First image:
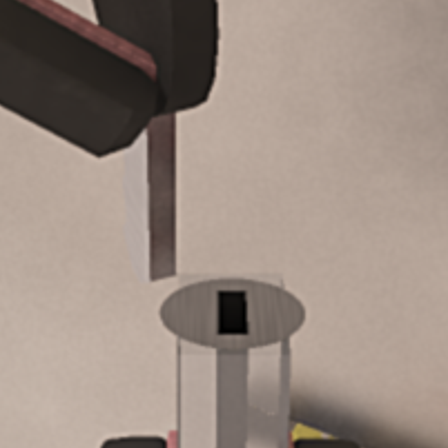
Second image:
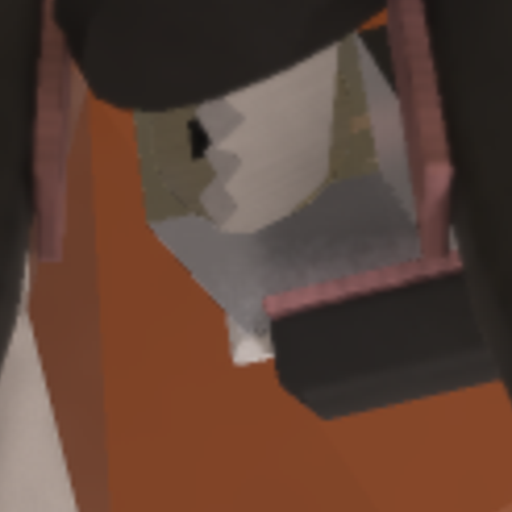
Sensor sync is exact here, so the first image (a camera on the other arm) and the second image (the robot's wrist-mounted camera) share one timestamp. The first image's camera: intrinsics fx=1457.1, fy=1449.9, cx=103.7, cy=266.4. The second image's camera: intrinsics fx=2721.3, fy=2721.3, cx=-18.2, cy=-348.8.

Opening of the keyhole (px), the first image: (232, 312)
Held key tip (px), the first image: (148, 271)
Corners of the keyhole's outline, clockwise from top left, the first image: (216, 291), (246, 291), (248, 334), (217, 334)
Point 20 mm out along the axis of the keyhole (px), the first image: (234, 129)
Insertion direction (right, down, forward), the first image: [0.03, 0.89, 0.46]
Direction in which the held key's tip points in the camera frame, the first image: [0.04, 0.71, 0.70]
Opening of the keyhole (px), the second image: (251, 126)
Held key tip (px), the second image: (259, 207)
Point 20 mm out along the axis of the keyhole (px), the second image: (164, 11)
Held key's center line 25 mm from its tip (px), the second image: (265, 37)
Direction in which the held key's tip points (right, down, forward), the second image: [0.07, 0.57, 0.82]
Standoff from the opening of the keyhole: 5.2 mm
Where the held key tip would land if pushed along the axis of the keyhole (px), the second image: (279, 234)
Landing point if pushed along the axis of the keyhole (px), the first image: (149, 316)
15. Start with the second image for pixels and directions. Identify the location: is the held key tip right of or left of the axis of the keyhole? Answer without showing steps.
Right
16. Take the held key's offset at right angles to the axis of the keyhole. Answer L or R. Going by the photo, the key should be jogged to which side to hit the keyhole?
L
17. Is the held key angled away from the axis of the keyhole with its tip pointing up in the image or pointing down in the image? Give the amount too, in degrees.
Down, 2°
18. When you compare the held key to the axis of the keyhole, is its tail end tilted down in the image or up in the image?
Up
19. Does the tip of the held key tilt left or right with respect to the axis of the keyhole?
Left
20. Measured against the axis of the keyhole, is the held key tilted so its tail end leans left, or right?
Right
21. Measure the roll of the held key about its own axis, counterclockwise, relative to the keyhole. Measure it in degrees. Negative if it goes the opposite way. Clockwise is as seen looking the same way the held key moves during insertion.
21
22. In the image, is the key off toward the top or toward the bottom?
Bottom
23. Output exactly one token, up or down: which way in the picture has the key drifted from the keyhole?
down
